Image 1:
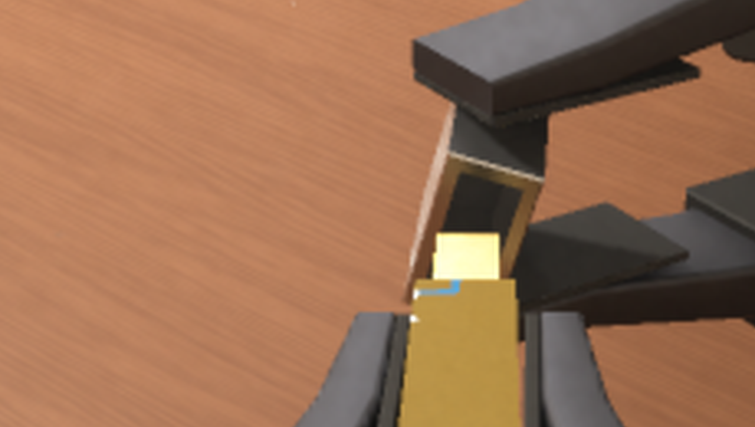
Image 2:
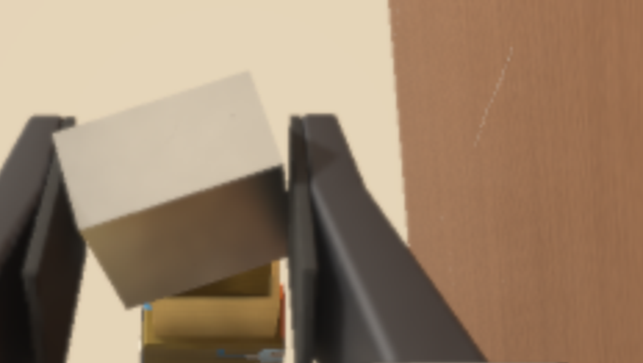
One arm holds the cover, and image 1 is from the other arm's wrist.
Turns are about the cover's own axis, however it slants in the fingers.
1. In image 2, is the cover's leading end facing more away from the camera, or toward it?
Away

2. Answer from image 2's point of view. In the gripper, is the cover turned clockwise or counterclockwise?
Counterclockwise

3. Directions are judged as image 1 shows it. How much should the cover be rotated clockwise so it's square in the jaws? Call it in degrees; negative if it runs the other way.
-17
